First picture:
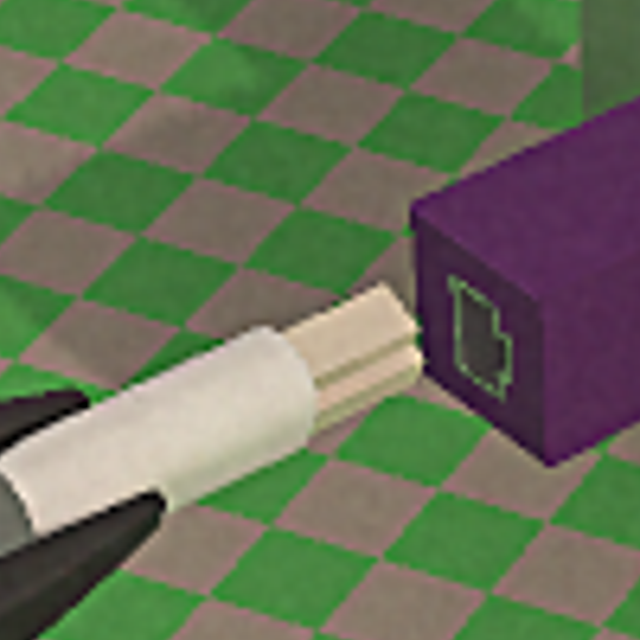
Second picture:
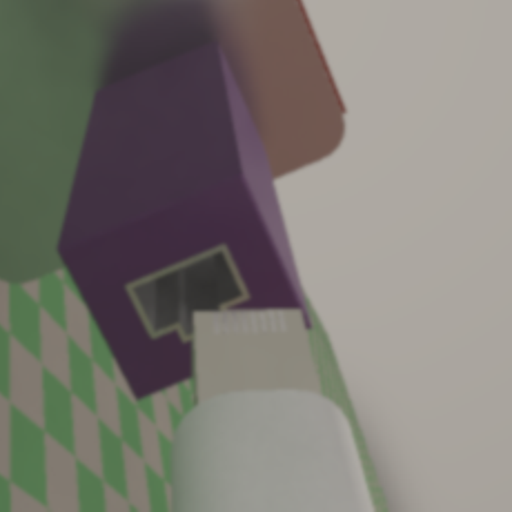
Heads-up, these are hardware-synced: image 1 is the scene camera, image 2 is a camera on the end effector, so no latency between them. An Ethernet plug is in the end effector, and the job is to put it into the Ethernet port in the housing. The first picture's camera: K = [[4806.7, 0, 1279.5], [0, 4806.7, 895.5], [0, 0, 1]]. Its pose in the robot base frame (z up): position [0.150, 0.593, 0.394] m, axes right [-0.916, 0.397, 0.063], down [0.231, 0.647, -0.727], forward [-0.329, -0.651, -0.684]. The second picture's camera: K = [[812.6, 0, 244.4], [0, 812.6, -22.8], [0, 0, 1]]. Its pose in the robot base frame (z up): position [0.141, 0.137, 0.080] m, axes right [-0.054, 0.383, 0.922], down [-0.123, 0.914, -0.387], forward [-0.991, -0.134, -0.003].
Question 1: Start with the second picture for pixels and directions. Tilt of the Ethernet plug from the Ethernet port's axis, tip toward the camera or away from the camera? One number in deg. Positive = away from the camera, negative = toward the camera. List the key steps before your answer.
Tip at (246, 335)
20 mm back along its center line: (267, 488)
If it were straight, that would be at (267, 488)
The difference has a component of 0.0 px away from the camera
At about 9.74 px/mm, that's 0.0 / 9.74 = 0.0 mm
Its rear end leans asin(0.0 / 20) = 0° that way
=> 0

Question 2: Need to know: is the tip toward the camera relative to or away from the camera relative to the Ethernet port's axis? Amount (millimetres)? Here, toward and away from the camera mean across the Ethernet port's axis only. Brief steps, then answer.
The second picture: tip at (246, 335), Ethernet port at (188, 291)
The first picture: tip at (393, 333), Ethernet port at (477, 337)
Let g be the gap along the axis, d the offset away from the second picture's camera, and s the offset to the right in the second picture
s ≈ 6.2 mm
In the second picture it looks 4.9 mm out along the axis: 0.56 g + 0.83 d - 0.04 s = 4.9
In the first picture it looks 8.2 mm out along the axis: 0.88 g - 0.23 d - 0.41 s = 8.2
Solving: g = 11.8 mm, d = -1.7 mm
=> Toward, 1.7 mm

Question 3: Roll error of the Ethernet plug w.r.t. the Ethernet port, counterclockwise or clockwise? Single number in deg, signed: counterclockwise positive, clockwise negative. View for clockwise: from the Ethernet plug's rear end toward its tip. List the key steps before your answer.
Across its tip, its midline runs from (192, 337) to (298, 334)
Matched to the Ethernet port, that would run from (197, 356) to (295, 315)
So it's rolled about 24° clockwise
=> -24
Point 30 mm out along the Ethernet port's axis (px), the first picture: (262, 442)
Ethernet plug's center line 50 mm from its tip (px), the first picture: (15, 516)
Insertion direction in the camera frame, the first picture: [0.71, -0.45, 0.55]
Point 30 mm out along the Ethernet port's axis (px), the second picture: (195, 497)
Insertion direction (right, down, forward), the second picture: [-0.09, -0.22, 0.97]
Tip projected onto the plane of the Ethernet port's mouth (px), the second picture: (237, 273)
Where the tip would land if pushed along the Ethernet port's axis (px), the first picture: (476, 293)
